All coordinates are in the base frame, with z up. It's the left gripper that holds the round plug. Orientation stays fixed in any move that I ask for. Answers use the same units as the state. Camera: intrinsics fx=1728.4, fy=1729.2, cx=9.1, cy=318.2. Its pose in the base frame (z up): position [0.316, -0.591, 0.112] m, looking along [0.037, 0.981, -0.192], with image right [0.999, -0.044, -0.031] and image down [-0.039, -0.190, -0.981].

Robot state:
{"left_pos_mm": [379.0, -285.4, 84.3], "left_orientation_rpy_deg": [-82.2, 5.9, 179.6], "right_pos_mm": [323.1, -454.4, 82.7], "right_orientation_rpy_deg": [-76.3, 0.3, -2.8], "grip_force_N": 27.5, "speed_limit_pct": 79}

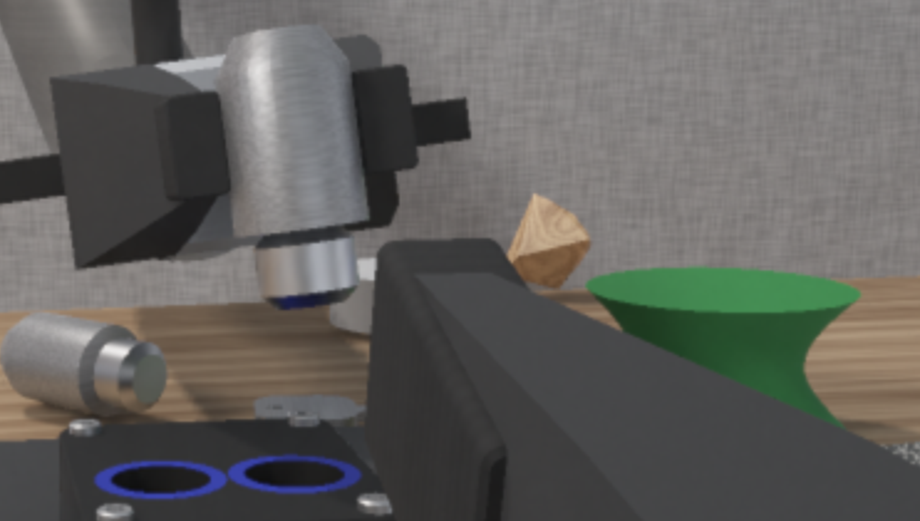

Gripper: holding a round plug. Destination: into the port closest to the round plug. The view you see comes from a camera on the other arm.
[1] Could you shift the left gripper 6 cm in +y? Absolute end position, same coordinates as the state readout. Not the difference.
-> [379.0, -225.4, 84.3]
